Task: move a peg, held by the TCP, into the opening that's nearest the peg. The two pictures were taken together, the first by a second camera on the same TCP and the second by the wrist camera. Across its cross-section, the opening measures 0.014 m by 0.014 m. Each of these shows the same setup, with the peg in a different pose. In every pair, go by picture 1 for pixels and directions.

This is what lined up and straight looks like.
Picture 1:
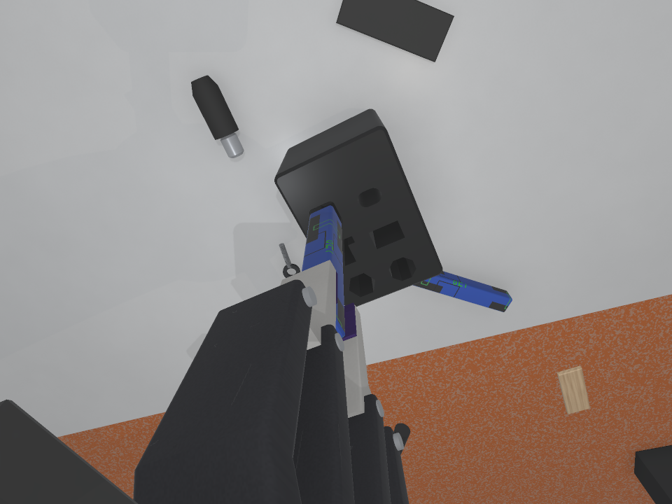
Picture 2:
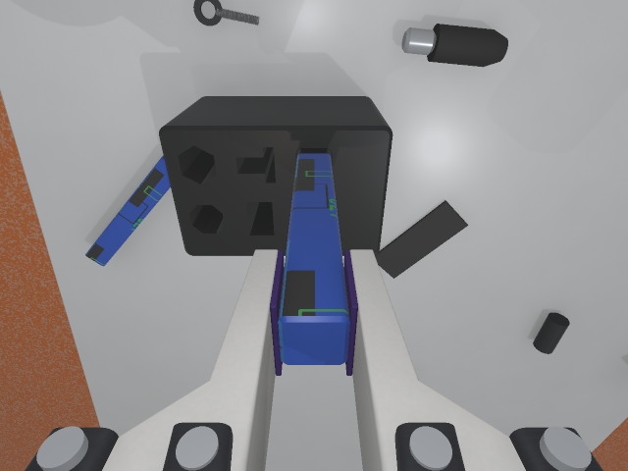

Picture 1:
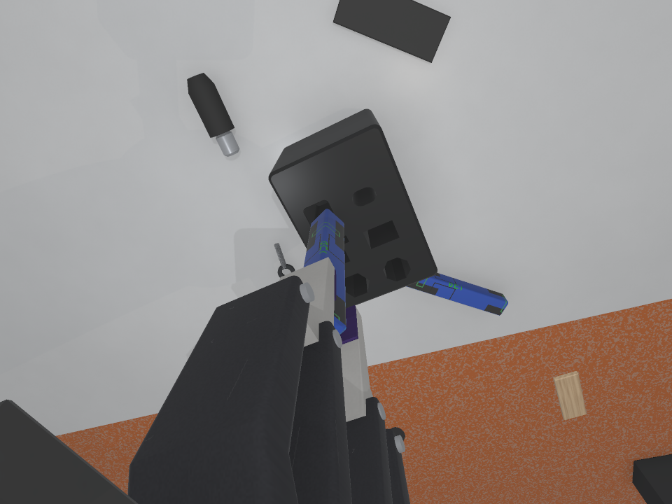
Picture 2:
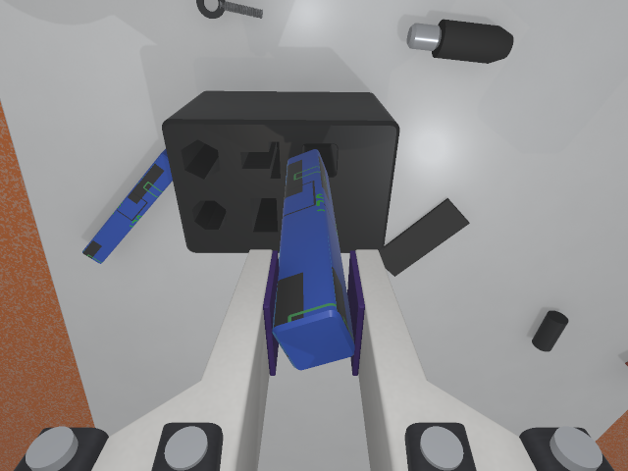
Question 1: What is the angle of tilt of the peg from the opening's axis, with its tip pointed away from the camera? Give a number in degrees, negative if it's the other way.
+1
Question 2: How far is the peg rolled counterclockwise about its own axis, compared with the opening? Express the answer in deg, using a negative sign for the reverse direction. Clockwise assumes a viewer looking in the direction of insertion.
+21
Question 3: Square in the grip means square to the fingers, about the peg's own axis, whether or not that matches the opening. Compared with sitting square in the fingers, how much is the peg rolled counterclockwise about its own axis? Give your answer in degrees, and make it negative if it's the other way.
+21
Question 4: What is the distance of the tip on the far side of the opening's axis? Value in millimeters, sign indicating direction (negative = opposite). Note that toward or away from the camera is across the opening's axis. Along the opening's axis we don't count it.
+3
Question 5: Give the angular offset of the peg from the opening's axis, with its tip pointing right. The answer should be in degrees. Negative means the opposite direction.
0
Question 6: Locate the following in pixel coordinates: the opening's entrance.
(320, 215)
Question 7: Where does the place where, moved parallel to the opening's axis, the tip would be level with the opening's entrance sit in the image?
(327, 221)
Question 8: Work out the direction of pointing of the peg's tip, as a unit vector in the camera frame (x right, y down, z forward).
[0.01, -0.44, 0.90]
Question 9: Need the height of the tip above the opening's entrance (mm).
3

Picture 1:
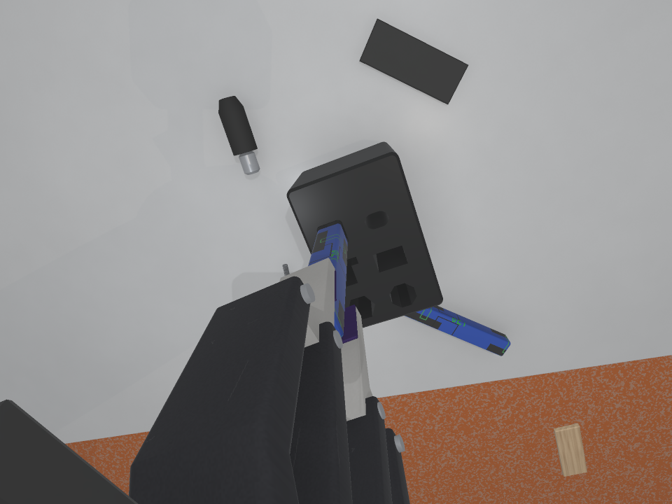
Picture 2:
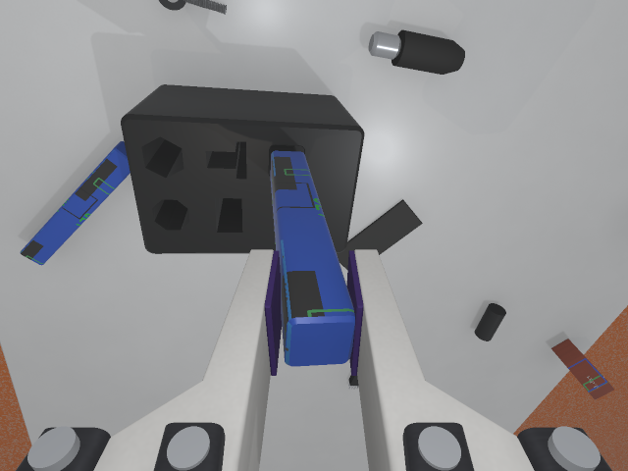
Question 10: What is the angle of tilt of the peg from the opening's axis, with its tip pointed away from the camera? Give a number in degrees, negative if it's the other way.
0
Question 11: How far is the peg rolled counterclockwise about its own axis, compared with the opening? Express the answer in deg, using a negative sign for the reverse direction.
0
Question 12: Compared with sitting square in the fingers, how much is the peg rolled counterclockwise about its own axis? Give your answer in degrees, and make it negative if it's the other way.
-5
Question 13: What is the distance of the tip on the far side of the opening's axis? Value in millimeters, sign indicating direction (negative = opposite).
0
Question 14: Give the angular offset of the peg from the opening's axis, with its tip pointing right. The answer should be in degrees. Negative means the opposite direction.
0
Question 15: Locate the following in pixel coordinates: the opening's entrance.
(332, 235)
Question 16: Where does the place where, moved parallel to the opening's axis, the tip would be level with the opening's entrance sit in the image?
(333, 235)
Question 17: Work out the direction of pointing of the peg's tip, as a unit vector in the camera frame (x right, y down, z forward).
[0.04, -0.35, 0.94]
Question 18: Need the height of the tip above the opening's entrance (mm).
4

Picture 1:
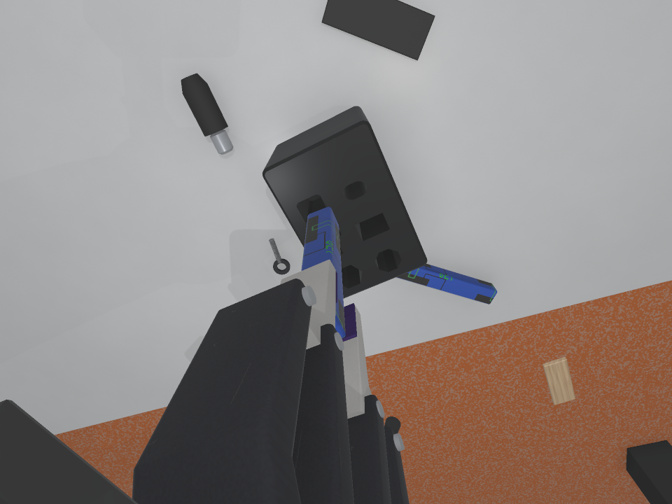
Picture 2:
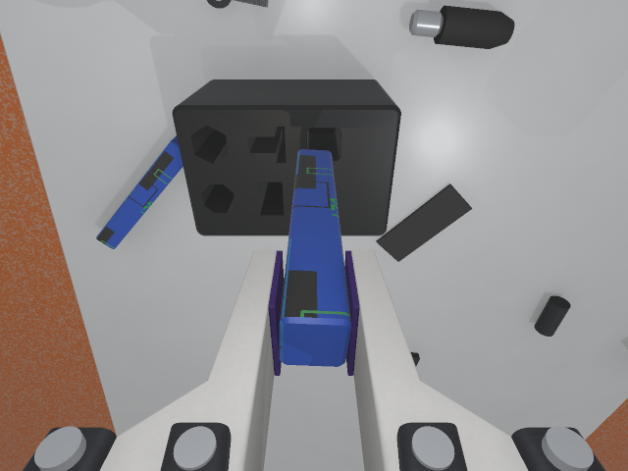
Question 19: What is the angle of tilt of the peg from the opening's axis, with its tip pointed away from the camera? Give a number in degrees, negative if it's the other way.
0
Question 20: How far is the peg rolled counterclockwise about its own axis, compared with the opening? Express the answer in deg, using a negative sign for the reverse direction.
-3
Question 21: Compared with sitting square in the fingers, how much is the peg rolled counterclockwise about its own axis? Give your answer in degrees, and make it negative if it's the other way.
-3
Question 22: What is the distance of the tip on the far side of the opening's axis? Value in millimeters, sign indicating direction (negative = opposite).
+1
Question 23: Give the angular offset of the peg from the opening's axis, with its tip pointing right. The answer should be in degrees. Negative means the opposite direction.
0
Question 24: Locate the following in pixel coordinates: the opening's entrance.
(313, 209)
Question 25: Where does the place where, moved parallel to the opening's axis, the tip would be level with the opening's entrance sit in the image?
(323, 212)
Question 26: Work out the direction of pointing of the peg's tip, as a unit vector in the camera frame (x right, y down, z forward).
[-0.02, -0.46, 0.89]
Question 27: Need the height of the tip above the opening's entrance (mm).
11

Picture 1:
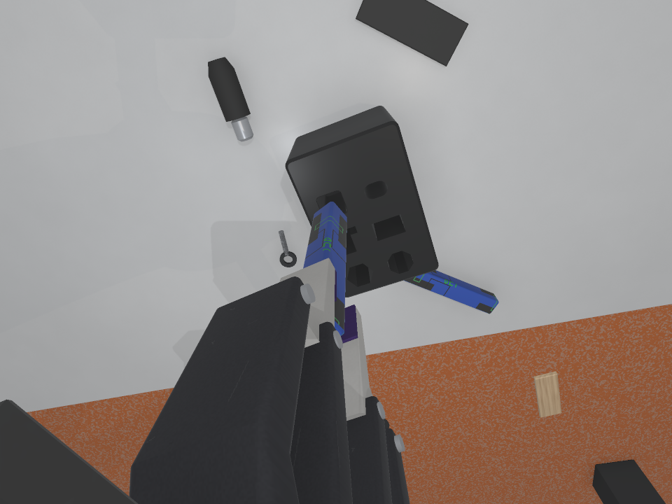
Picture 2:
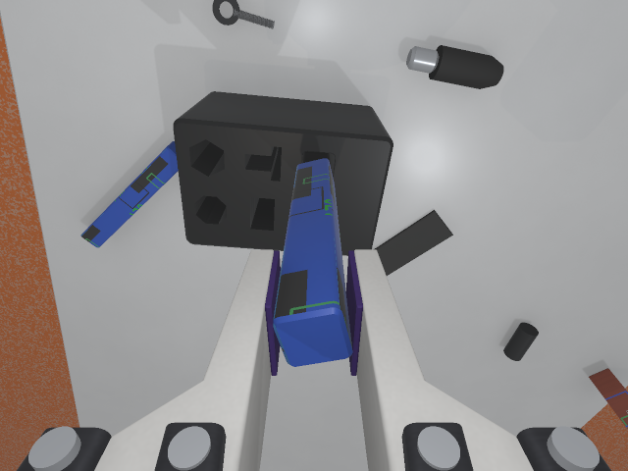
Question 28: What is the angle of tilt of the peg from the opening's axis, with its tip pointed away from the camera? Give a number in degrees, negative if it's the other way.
-2
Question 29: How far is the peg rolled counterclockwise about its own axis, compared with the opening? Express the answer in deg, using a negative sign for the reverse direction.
+19
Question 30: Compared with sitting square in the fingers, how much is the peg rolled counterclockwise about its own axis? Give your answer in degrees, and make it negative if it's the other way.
+14
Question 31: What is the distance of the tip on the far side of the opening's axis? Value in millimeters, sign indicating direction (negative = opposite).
+1
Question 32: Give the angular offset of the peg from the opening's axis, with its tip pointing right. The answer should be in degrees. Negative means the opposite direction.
+2
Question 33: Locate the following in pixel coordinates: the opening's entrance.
(332, 205)
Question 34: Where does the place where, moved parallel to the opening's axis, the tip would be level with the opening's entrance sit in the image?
(330, 207)
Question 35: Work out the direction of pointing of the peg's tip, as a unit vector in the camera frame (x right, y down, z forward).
[0.03, -0.49, 0.87]
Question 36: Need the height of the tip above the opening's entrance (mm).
12
